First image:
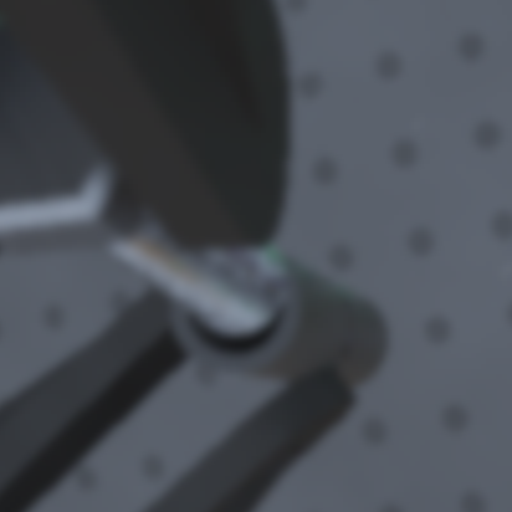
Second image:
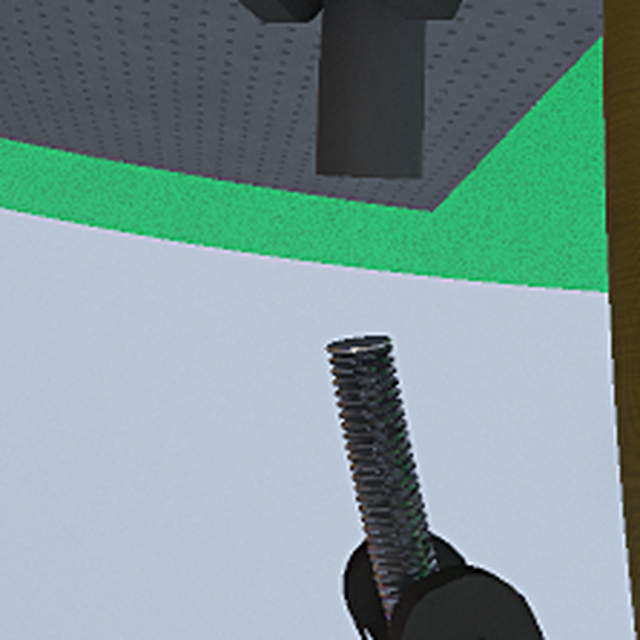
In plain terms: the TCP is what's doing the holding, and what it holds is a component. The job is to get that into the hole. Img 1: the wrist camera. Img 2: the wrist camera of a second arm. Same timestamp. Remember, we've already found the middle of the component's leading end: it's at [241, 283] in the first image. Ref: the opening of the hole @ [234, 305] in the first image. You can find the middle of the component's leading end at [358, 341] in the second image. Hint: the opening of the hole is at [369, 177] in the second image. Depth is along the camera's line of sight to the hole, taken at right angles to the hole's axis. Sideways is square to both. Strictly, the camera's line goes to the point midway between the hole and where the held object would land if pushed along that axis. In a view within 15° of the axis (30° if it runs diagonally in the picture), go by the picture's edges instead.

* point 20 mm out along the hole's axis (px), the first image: [175, 285]
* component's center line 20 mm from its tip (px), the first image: [158, 216]
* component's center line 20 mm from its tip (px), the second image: [391, 505]
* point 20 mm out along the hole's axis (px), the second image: [370, 359]
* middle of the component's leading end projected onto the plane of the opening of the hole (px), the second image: [358, 177]
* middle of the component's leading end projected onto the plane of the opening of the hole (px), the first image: [289, 301]

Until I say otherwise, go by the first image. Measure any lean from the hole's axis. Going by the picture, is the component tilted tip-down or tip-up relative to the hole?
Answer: tip-down

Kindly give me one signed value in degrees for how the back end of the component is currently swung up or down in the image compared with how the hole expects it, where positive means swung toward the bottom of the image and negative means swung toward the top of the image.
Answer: -8°
